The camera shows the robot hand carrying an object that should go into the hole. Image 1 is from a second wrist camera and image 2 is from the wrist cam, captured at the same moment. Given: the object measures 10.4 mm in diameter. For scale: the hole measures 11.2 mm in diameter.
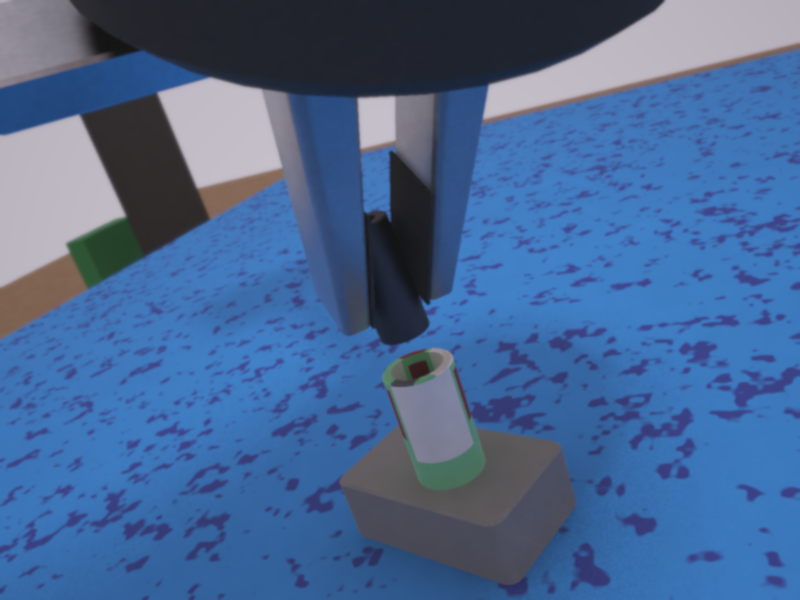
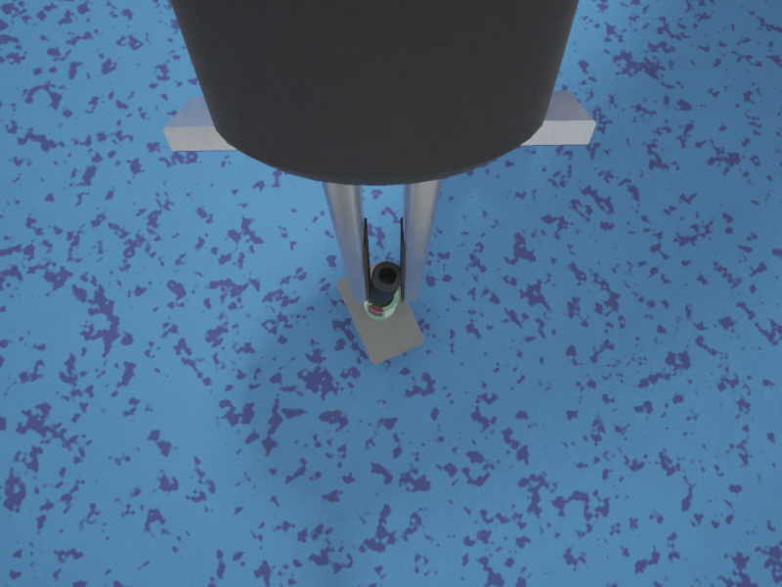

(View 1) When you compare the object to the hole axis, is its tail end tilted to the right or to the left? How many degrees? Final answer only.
Left, 3.3°

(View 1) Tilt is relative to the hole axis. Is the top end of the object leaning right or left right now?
Left

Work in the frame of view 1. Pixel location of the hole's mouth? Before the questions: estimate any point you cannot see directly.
[416, 365]

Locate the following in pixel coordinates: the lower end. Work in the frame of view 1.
[405, 331]

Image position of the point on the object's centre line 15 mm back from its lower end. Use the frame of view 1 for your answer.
[377, 264]

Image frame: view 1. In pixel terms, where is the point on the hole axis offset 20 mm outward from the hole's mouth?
[386, 276]

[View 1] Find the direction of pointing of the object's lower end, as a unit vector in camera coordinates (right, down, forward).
[0.35, 0.86, 0.36]

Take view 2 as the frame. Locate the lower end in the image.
[381, 290]

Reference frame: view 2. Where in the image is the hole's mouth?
[381, 294]

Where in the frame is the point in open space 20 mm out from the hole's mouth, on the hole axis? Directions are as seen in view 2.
[382, 283]

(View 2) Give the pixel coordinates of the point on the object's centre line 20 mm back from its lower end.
[386, 278]

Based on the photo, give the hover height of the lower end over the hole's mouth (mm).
8.0 mm

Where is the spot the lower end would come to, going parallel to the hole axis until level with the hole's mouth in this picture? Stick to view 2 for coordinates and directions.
[381, 294]

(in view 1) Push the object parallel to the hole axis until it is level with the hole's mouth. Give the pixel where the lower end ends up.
[416, 365]
